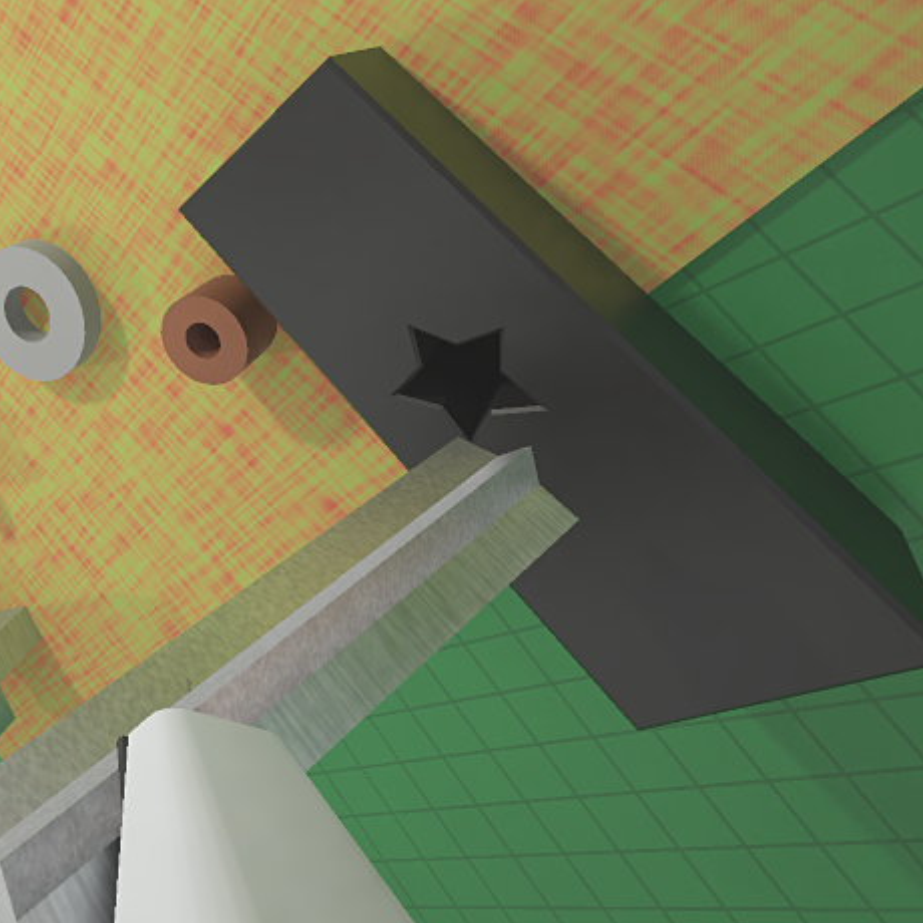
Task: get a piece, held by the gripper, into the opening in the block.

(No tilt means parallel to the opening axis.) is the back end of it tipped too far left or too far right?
left
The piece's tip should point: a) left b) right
a
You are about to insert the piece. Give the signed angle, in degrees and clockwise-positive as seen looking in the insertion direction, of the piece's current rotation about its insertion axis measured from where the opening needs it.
-10°
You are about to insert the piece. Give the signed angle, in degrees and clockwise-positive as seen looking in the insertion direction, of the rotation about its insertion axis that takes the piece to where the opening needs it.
+10°
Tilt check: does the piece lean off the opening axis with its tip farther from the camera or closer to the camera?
closer
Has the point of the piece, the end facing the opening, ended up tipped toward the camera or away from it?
Toward the camera
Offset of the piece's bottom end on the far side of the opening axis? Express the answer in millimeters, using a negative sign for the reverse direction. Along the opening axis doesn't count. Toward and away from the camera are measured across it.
3.6
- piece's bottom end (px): x=508, y=488
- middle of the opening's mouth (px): x=461, y=381
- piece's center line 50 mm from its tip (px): x=275, y=677
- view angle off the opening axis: 25°
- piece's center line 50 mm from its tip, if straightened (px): x=432, y=739
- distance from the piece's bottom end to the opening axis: 11.5 mm
